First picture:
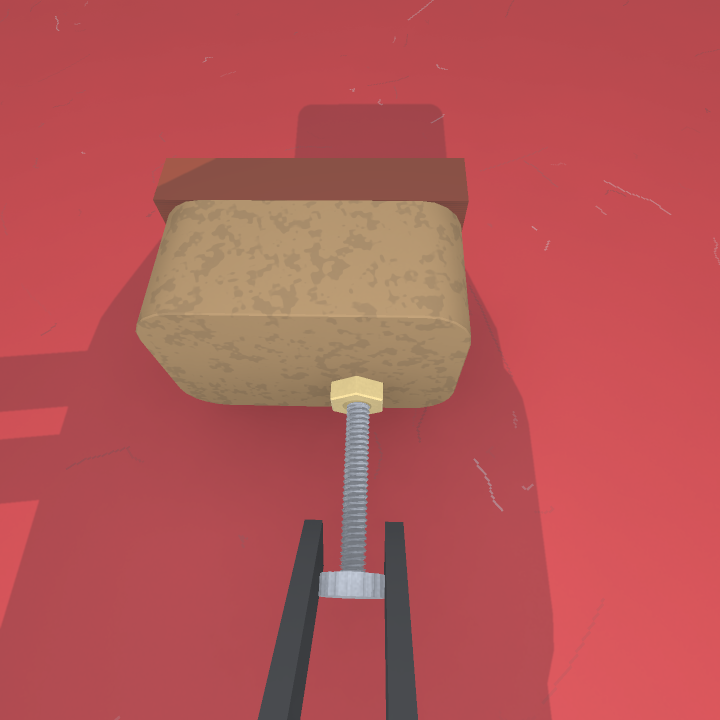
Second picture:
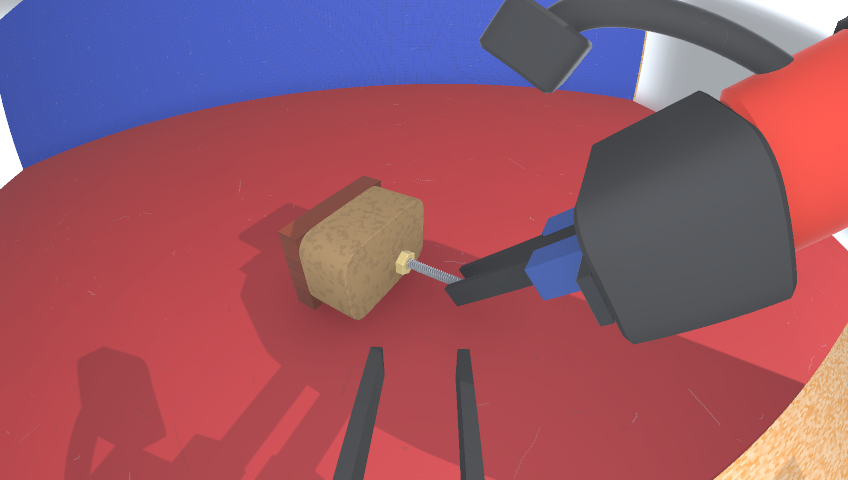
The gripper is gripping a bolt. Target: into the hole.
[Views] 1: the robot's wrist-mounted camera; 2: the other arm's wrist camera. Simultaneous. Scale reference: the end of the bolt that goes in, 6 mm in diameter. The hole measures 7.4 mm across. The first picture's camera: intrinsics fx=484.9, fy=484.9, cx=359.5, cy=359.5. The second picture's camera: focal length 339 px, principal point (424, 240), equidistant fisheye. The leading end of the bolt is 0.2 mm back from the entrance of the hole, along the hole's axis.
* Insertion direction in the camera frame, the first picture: [0.03, -0.88, 0.47]
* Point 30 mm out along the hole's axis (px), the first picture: (352, 529)
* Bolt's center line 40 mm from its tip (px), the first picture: (352, 578)
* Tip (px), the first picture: (358, 406)
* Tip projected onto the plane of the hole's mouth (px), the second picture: (409, 263)
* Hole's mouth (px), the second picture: (408, 264)
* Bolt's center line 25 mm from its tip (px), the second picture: (447, 278)
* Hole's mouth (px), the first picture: (356, 406)
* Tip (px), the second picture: (409, 263)
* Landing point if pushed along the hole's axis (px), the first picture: (358, 405)
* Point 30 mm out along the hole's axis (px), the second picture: (454, 282)
